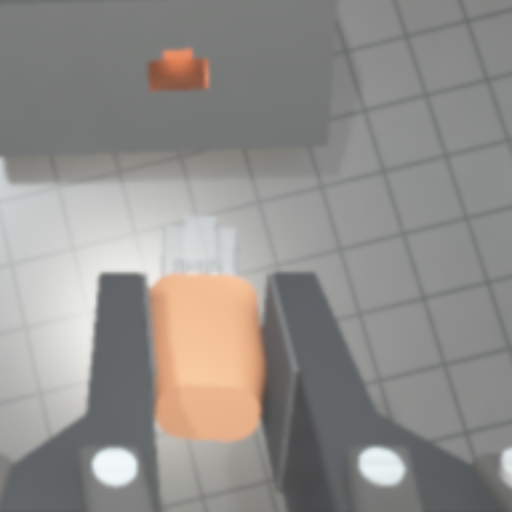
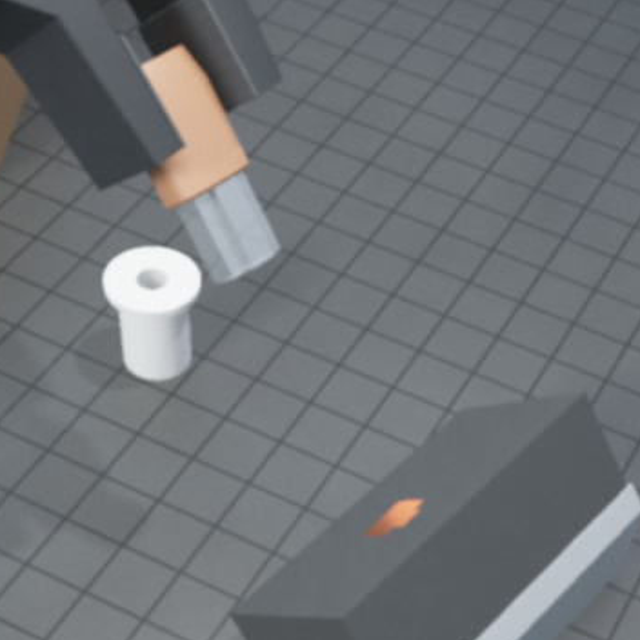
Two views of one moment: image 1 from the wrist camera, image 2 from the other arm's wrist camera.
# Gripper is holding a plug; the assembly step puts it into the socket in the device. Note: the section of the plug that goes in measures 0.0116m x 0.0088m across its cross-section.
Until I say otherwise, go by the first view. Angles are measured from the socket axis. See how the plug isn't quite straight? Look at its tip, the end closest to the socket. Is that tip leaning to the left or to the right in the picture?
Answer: Right

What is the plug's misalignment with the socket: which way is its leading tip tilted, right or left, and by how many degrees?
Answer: Right, 2 degrees

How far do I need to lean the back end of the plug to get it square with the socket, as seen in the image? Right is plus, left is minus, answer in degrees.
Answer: 2°

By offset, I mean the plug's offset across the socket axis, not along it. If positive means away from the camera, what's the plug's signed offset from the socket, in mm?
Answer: +1.8 mm

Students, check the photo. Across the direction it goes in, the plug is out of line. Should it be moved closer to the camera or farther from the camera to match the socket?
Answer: Closer
